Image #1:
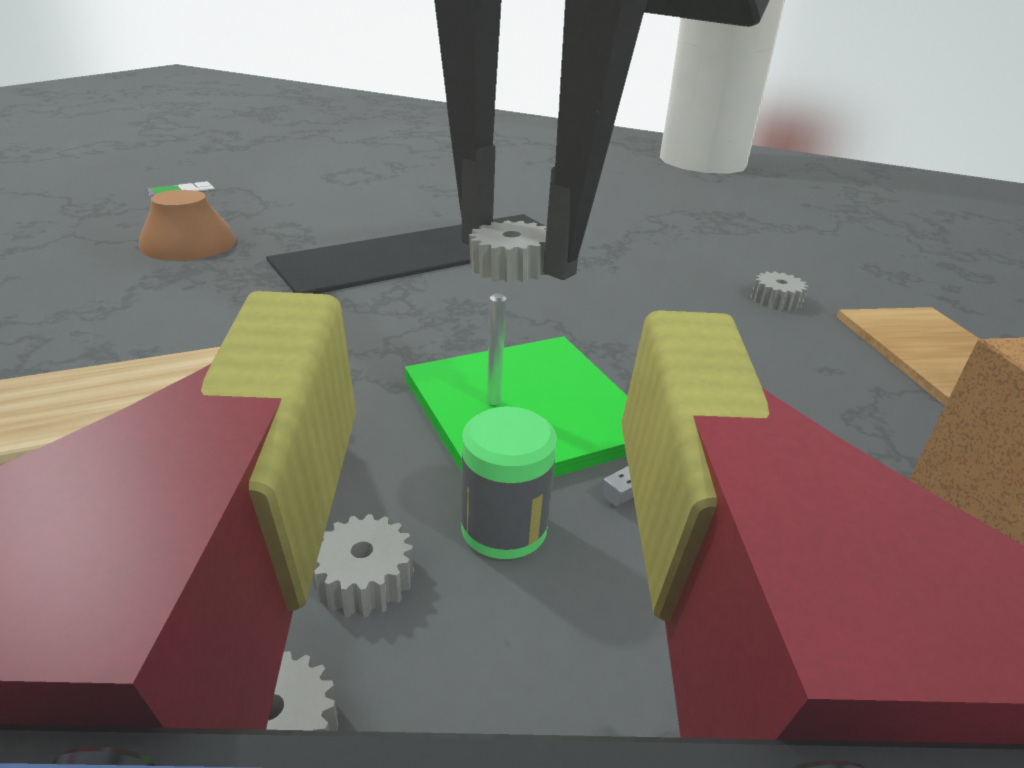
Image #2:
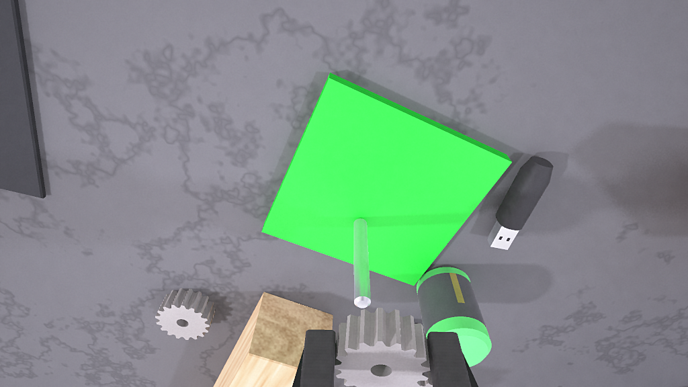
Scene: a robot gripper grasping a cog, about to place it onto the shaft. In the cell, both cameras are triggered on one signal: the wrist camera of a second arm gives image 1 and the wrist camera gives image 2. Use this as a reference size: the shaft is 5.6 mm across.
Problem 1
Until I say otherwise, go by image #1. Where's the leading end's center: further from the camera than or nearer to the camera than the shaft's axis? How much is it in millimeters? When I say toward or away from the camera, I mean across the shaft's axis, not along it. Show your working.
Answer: Image #1: leading end at [511, 266], shaft at [498, 295]
Image #2: leading end at [381, 336], shaft at [362, 304]
Let g be the gap along the axis, d the offset away from image #1's camera, and s the offset to the right in image #1
s ≈ 4.1 mm
In image #1 it looks 9.7 mm out along the axis: 0.9 g + 0.43 d = 9.7
In image #2 it looks 9.6 mm out along the axis: 0.75 g - 0.53 d - 0.39 s = 9.6
Solving: g = 12.5 mm, d = -3.5 mm
So: Nearer, 3.5 mm
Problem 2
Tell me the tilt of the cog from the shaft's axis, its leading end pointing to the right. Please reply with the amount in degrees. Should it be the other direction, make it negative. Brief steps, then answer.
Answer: Leading end at [511, 266]
10 mm back along its center line: [511, 237]
If it were straight, that would be at [513, 237]
The difference has a component of 1.8 px to the left
At about 3.12 px/mm, that's 1.8 / 3.12 = 0.6 mm
Its tail end leans asin(0.6 / 10) = 3° that way, so its leading end points to the right
So: 3
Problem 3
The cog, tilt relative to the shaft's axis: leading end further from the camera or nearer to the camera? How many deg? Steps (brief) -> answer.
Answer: If it were straight, the cog would be seen about 67° from end-on
It's seen about 68° from end-on
Its tail end leans 68 - 67 = 1° further from the camera, so its leading end points nearer to the camera
So: Nearer, 1°
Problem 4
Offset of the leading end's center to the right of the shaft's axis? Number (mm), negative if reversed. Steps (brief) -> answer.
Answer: Leading end at [511, 266], shaft at [498, 295]
Gap along the axis ≈ 12.5 mm
Pushed straight on, it lands at [510, 300]
Its miss has a component of 12.0 px to the right
Scale that way ≈ 2.93 px/mm
Offset = 12.0 / 2.93 = 4.1 mm
So: 4.1
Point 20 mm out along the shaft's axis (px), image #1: [500, 240]
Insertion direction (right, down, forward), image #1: [-0.06, 0.84, 0.54]
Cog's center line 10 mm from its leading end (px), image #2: [381, 367]
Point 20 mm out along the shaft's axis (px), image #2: [363, 358]
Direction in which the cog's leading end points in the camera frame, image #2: [0.07, -0.57, 0.82]
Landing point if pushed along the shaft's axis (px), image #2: [378, 304]
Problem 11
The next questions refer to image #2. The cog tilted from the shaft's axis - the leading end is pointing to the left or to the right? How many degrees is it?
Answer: Right, 3°
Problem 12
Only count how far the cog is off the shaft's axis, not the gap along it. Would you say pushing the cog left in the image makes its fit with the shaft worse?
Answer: No
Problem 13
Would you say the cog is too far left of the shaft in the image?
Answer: No
